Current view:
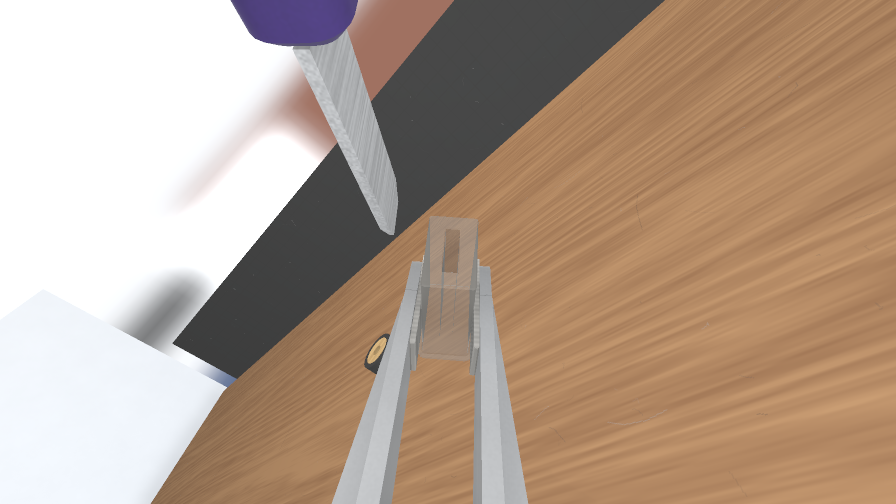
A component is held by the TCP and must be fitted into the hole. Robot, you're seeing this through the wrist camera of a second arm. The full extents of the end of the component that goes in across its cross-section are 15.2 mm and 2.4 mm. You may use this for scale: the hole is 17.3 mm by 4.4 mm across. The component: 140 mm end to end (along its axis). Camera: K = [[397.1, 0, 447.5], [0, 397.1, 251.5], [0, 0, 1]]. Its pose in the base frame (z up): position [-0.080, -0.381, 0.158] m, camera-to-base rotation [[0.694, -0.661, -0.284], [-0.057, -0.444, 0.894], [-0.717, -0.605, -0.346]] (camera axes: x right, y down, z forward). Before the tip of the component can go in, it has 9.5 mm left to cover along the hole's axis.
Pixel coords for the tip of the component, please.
(394, 218)

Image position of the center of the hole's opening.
(451, 249)

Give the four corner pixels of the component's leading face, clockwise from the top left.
(394, 201), (398, 201), (394, 235), (389, 235)

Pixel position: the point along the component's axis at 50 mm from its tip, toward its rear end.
(336, 73)

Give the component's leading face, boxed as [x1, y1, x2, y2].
[389, 201, 398, 235]

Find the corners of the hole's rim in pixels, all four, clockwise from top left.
(446, 228), (460, 229), (457, 272), (441, 271)

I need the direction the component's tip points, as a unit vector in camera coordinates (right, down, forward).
[0.07, 0.40, 0.91]

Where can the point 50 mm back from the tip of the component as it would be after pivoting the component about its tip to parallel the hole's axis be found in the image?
(375, 23)

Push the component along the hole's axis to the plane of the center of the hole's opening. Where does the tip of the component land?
(396, 241)

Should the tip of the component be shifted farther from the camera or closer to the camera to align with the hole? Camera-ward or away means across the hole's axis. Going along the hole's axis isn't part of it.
Closer

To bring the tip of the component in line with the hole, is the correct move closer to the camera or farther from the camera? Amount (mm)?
Closer, 4 mm

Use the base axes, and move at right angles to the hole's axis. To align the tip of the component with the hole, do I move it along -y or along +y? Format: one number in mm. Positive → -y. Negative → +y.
3

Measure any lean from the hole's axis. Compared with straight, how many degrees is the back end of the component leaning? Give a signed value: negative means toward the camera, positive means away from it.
-18°

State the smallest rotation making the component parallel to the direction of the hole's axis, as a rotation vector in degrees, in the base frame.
[-10, 6, 15]

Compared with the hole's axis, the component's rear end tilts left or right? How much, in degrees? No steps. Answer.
Left, 7°

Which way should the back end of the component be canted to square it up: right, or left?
It should be canted right.

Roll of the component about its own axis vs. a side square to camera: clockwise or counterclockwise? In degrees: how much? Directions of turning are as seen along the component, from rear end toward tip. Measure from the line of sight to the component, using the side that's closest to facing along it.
Clockwise, 25°

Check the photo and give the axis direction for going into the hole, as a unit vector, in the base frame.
[-0.68, 0.37, -0.64]

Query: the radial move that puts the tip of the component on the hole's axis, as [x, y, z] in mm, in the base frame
[10.3, -3.2, -12.8]
